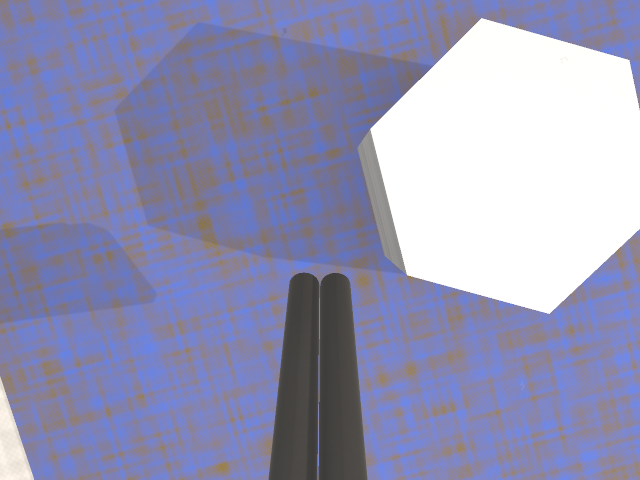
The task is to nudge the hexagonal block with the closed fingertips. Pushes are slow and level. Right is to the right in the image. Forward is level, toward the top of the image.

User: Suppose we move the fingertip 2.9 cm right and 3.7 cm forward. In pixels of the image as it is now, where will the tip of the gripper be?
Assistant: (446, 149)

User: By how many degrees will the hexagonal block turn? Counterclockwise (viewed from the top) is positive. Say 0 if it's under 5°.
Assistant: -19

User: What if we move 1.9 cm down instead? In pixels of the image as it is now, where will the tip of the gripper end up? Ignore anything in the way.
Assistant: (319, 295)

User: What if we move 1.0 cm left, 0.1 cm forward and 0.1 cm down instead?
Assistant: (275, 304)
